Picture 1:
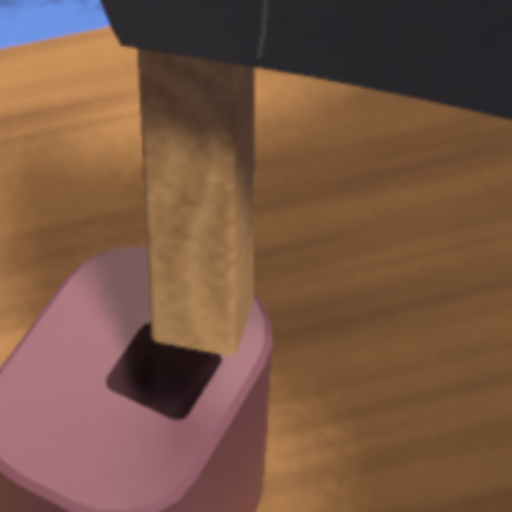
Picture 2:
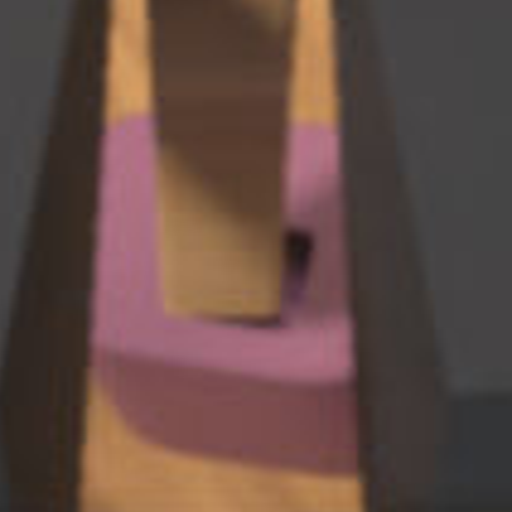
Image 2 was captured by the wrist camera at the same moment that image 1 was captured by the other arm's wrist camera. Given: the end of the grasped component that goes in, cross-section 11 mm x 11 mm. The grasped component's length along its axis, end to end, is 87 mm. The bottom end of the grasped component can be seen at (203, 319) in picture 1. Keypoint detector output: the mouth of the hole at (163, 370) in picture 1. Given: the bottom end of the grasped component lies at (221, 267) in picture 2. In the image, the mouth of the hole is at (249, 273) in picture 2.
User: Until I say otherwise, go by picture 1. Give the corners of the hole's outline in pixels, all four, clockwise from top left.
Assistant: (146, 318), (226, 355), (182, 424), (100, 385)
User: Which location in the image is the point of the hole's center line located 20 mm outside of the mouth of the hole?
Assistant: (161, 279)
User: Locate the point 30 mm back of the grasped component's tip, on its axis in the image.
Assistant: (199, 134)
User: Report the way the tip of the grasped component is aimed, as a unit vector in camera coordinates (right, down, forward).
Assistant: [0.06, 0.81, 0.59]
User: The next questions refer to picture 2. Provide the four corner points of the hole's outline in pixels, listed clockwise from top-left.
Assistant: (206, 216), (318, 231), (295, 333), (178, 316)
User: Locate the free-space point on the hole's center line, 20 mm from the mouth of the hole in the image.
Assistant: (223, 195)
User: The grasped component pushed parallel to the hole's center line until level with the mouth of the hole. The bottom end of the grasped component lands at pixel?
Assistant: (241, 321)
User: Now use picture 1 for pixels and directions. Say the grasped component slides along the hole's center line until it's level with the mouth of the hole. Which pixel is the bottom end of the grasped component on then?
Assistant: (203, 385)
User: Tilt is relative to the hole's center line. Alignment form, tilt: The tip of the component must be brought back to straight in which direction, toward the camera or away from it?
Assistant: The tip must be brought back 9° away from the camera.
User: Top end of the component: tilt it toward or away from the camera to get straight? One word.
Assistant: toward
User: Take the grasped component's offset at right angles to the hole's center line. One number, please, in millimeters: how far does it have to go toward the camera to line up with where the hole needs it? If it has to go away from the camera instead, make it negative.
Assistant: -2.4 mm
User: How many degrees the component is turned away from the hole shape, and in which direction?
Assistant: 13° counterclockwise
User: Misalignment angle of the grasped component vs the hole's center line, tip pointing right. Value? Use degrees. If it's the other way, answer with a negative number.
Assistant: 1
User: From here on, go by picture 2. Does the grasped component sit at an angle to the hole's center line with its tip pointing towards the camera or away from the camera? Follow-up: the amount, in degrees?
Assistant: Towards, 1°
